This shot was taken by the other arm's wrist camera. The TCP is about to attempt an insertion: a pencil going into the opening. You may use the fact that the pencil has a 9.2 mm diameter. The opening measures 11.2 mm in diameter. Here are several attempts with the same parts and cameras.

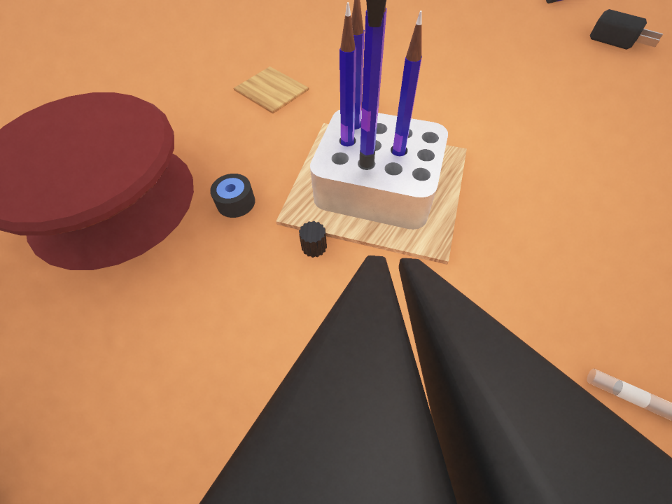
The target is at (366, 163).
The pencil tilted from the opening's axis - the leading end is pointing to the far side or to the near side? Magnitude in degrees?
0 degrees

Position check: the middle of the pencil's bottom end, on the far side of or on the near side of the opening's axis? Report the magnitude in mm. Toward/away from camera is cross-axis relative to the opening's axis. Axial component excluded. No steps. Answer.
near side, 4.7 mm

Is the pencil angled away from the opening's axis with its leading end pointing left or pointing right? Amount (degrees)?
0 degrees
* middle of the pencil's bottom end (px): (366, 163)
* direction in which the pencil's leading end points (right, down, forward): [0.02, 0.54, 0.84]
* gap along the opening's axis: 4.4 mm

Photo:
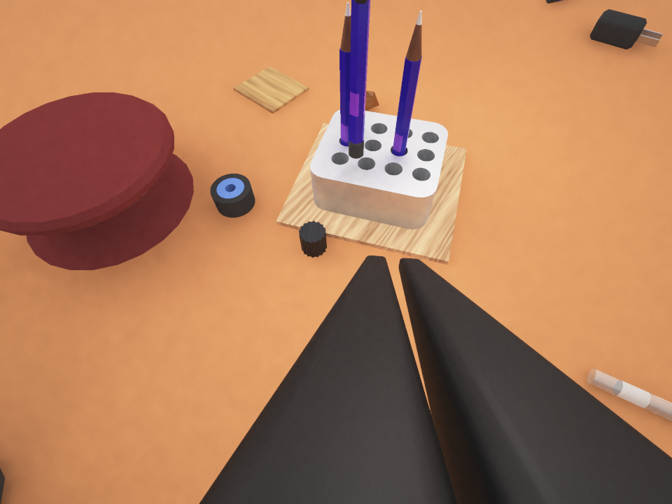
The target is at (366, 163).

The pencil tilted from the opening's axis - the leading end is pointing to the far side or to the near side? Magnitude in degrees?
near side, 9 degrees

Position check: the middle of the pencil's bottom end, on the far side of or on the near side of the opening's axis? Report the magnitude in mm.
far side, 0.2 mm

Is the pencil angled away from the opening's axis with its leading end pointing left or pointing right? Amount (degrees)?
0 degrees
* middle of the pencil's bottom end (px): (356, 155)
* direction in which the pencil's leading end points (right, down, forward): [0.01, 0.66, 0.75]
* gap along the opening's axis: 6.4 mm

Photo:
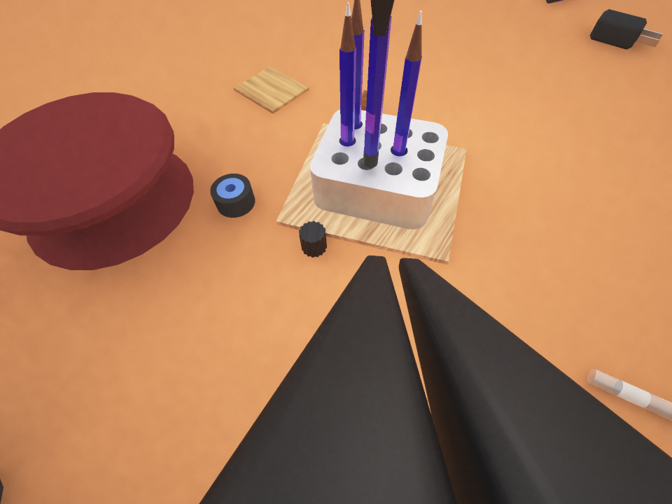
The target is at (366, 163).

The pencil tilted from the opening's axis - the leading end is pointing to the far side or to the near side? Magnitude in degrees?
far side, 3 degrees

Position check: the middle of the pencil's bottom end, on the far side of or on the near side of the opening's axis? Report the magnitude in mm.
near side, 1.8 mm

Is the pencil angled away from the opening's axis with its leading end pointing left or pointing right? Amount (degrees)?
0 degrees
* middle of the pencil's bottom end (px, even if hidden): (370, 163)
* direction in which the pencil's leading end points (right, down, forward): [0.03, 0.50, 0.87]
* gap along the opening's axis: 1.9 mm

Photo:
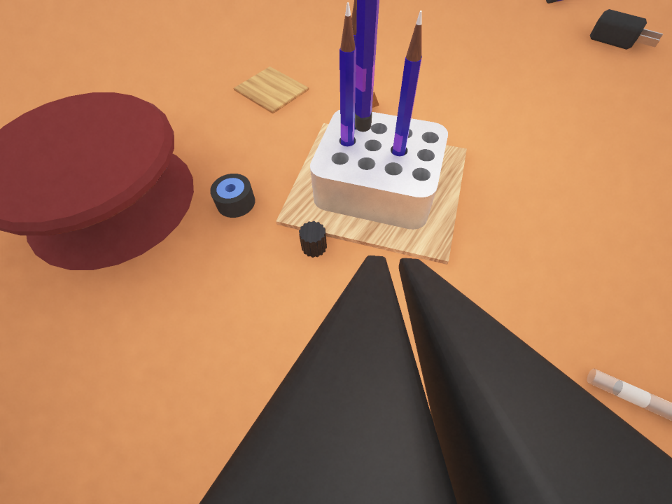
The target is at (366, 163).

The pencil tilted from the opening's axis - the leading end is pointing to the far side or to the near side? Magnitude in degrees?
far side, 8 degrees

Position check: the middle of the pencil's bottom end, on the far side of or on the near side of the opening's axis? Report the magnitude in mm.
near side, 2.8 mm

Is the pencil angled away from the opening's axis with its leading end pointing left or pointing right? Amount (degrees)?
0 degrees
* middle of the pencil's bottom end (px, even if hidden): (363, 126)
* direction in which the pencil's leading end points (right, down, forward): [0.04, 0.42, 0.91]
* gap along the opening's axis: 30.2 mm
